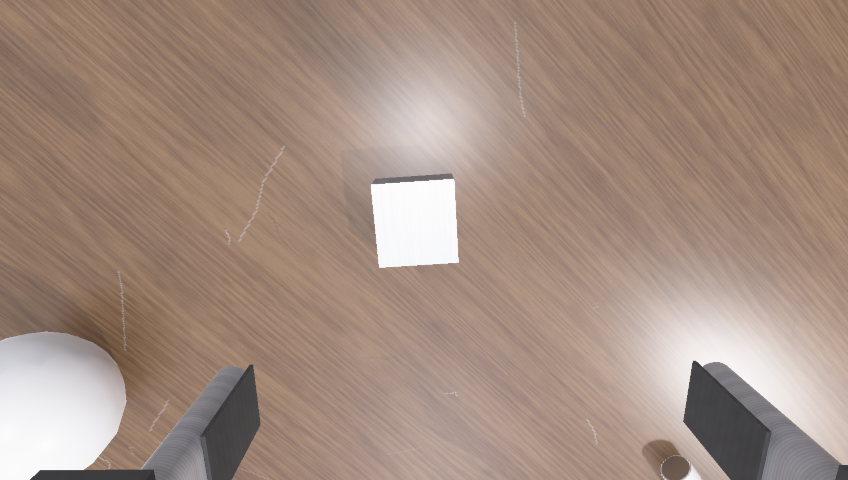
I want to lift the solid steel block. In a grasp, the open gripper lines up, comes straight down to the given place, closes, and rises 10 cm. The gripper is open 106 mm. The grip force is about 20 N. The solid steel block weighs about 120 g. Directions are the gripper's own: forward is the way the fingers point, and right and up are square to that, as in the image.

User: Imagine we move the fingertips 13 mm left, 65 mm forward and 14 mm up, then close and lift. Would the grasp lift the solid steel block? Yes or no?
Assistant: No

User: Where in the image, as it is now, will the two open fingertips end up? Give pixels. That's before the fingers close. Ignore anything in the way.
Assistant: [277, 259] and [562, 255]

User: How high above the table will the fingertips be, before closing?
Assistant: 24 mm

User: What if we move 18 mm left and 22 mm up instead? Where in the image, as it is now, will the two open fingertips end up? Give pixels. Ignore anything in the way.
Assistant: [170, 314] and [622, 310]

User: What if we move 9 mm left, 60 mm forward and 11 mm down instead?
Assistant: [290, 327] and [573, 324]

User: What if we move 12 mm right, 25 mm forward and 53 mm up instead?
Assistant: [314, 167] and [710, 162]

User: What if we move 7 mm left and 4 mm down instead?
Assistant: [232, 409] and [658, 405]

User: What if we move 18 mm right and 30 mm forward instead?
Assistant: [348, 337] and [694, 334]

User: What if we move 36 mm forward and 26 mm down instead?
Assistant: [302, 399] and [619, 396]
